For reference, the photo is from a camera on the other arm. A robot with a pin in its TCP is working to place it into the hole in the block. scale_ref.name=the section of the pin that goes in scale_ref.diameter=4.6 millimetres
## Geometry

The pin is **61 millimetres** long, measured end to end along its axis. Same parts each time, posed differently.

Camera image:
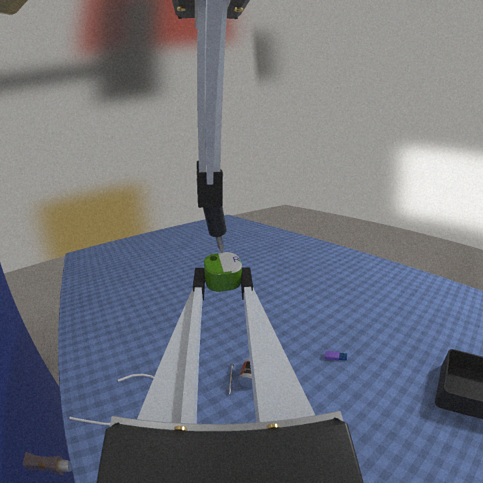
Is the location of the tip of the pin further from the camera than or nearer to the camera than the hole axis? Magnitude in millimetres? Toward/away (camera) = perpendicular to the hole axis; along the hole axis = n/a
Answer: 5 mm further
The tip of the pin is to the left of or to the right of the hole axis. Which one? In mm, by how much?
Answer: 6 mm right
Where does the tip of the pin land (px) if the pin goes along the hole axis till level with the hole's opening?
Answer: [222, 253]
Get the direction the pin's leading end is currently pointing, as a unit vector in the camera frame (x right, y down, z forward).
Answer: [0.10, 0.72, 0.68]

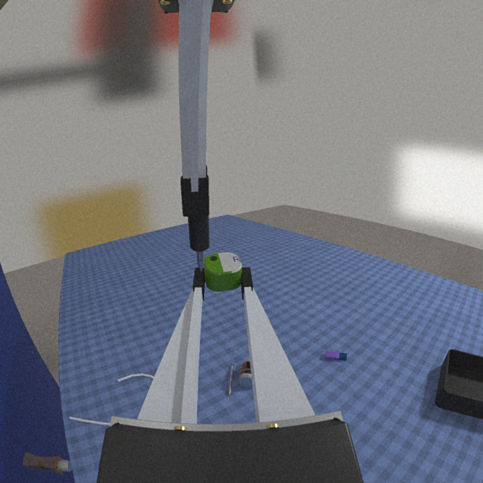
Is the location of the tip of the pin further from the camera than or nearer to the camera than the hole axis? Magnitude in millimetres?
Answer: 13 mm nearer
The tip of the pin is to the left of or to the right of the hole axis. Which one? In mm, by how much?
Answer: 8 mm left
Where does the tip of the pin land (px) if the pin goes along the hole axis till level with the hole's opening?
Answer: [201, 271]
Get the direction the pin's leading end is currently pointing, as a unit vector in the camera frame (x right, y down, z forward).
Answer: [-0.04, 0.82, 0.57]

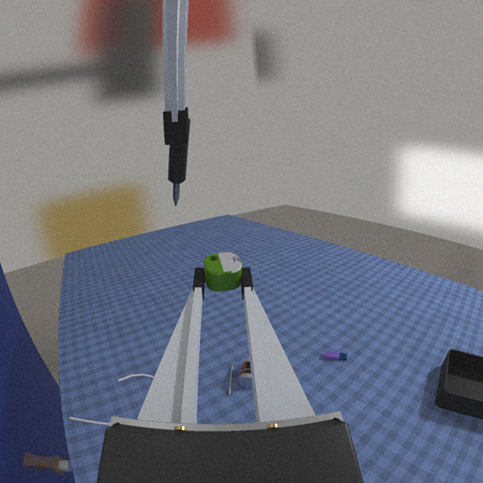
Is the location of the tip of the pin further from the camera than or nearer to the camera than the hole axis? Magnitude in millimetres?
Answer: 22 mm further
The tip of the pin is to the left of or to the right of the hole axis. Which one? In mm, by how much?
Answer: 23 mm left
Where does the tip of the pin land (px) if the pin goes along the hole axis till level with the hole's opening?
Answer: [179, 243]
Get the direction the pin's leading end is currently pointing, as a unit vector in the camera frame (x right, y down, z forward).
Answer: [-0.15, 0.82, 0.56]

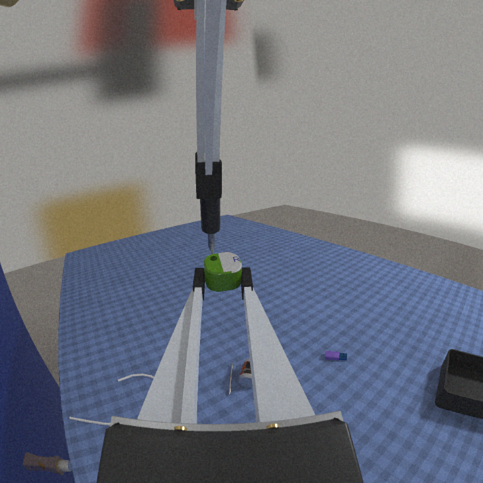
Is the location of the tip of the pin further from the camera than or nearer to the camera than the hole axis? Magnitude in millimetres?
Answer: 2 mm nearer
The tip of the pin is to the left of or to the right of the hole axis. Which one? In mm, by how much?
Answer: 1 mm left
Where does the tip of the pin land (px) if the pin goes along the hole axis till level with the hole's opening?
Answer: [212, 260]
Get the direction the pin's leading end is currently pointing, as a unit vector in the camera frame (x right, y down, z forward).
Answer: [-0.03, 0.80, 0.60]

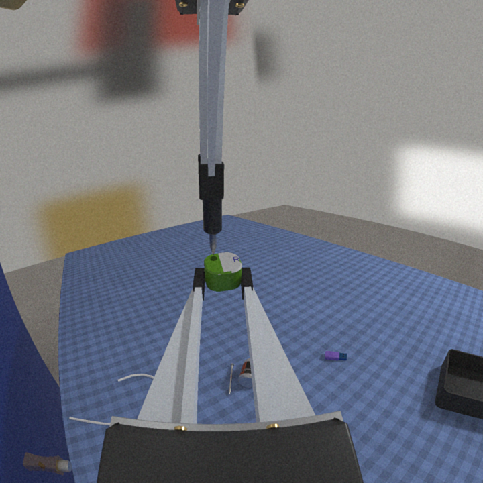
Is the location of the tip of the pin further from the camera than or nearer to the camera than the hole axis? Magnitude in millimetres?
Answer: 0 mm
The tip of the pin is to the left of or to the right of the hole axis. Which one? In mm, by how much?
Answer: 0 mm
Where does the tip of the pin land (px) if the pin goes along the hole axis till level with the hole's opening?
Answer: [213, 258]
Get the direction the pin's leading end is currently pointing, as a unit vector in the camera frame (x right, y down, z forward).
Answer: [-0.04, 0.83, 0.56]

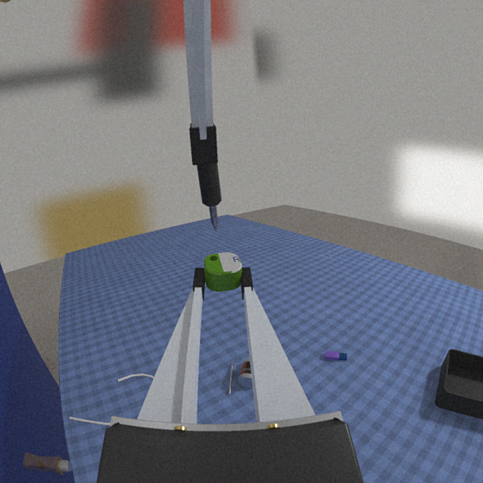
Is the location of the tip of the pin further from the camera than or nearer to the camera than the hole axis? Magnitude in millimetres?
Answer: 2 mm nearer
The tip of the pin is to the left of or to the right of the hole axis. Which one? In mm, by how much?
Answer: 2 mm right
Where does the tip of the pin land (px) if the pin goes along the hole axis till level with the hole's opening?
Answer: [216, 260]
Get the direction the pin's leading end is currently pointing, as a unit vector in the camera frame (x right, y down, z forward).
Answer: [0.09, 0.87, 0.49]
